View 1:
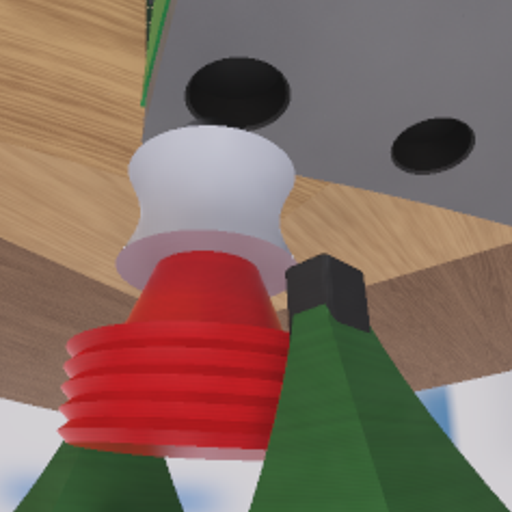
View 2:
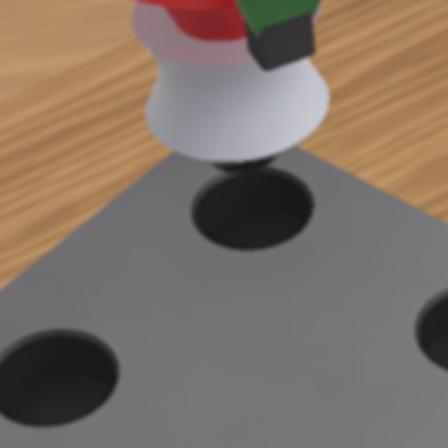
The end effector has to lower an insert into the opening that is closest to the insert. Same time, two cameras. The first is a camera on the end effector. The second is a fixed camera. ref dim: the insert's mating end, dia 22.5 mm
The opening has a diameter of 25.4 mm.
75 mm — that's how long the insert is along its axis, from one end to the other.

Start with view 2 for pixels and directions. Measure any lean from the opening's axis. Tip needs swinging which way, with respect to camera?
Away from the camera.
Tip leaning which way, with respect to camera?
Toward the camera.
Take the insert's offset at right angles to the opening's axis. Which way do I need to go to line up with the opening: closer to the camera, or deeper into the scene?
Closer to the camera.
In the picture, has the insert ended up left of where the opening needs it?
Yes
